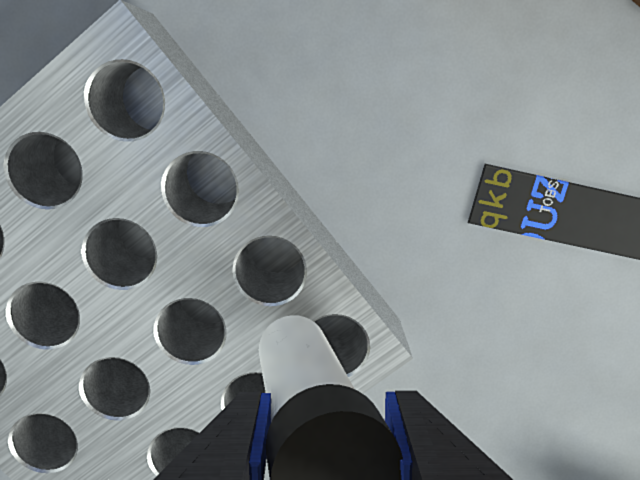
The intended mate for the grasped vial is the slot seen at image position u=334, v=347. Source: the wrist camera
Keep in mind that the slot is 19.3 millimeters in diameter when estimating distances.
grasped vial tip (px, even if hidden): [292, 347]
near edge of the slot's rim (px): [335, 316]
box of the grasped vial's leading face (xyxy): [261, 317, 322, 376]
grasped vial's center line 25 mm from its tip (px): [305, 383]
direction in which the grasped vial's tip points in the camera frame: [-0.17, -0.12, 0.98]
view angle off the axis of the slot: 26°
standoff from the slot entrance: 11.2 mm
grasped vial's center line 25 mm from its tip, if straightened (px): [287, 397]
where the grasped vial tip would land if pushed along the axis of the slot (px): [293, 329]
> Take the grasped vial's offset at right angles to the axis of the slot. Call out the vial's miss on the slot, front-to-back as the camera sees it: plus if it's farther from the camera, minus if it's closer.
-5.5 mm
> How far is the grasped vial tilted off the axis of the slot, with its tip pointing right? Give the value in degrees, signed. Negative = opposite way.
-9
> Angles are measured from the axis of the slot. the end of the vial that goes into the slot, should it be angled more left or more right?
right
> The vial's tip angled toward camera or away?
away
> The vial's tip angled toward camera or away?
away
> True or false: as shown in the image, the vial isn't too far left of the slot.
False
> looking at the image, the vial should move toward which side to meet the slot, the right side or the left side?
the right side
